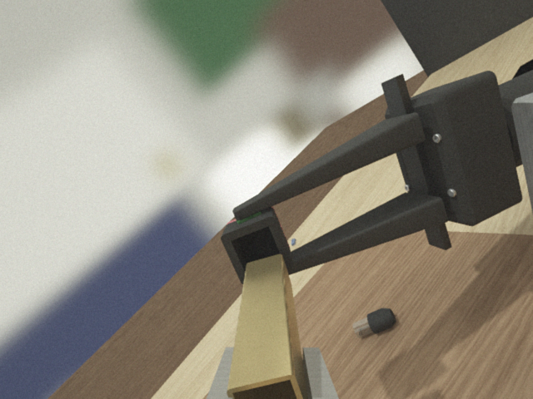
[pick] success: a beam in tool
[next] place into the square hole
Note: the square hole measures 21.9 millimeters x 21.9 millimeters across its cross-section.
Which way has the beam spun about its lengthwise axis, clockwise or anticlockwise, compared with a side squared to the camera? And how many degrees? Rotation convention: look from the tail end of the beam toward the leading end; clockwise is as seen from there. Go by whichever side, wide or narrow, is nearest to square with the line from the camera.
16.8 degrees anticlockwise
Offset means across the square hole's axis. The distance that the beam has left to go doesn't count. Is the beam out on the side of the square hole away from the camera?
Yes
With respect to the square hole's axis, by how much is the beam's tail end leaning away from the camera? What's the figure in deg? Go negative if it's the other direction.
2.5
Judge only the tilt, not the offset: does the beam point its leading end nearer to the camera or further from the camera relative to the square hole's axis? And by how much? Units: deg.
2.5 degrees nearer
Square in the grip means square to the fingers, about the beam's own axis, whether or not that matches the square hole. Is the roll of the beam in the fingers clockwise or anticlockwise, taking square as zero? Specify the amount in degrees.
16.6 degrees anticlockwise
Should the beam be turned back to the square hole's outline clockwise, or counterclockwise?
counterclockwise
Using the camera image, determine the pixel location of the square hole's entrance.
[257, 251]
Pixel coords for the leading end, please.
[269, 274]
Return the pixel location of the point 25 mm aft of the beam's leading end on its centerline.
[269, 301]
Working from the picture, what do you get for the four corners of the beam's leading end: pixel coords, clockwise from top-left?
[245, 263], [281, 253], [292, 285], [257, 295]
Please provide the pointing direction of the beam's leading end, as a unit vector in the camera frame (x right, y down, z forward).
[0.02, -0.27, 0.96]
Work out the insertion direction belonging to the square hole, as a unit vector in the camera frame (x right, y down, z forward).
[0.01, -0.23, 0.97]
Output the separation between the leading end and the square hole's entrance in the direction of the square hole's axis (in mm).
4.3
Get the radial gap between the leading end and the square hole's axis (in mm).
13.3
